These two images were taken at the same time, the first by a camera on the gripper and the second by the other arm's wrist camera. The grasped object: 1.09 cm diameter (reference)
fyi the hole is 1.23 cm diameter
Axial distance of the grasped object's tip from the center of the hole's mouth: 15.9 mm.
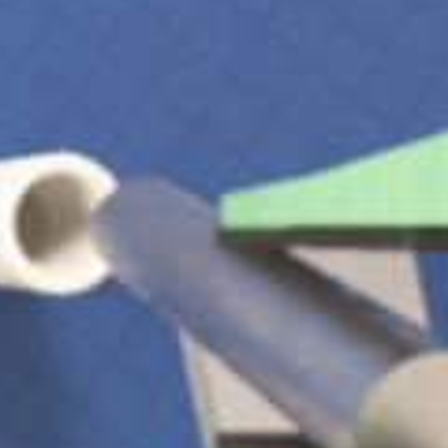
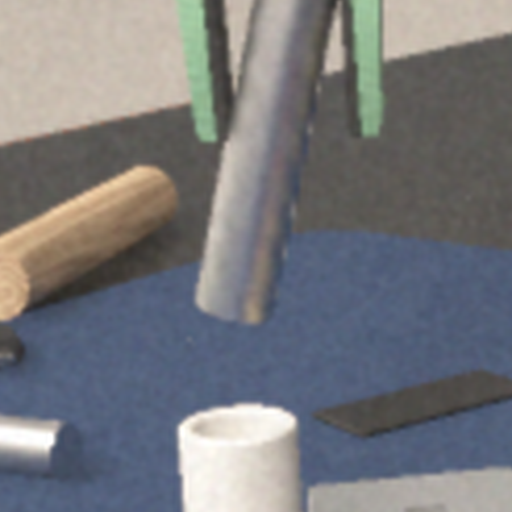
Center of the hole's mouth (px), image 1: (63, 224)
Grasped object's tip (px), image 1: (140, 227)
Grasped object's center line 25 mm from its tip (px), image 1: (250, 304)
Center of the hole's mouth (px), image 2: (237, 423)
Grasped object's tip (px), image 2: (234, 307)
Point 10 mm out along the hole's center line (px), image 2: (232, 353)
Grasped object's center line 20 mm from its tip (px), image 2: (262, 168)
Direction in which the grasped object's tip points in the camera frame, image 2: [-0.19, 0.94, 0.27]
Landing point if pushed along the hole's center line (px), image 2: (243, 419)
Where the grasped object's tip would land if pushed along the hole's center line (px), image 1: (79, 227)
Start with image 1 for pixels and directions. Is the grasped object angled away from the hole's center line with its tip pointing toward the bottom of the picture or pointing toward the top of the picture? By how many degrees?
15° up
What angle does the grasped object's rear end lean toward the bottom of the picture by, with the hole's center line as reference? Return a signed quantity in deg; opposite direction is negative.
15
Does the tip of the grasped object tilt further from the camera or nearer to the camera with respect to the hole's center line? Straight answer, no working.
Further
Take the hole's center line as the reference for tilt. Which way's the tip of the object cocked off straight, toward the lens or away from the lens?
Away
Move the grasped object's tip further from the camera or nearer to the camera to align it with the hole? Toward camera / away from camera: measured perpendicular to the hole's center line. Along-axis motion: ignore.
Nearer
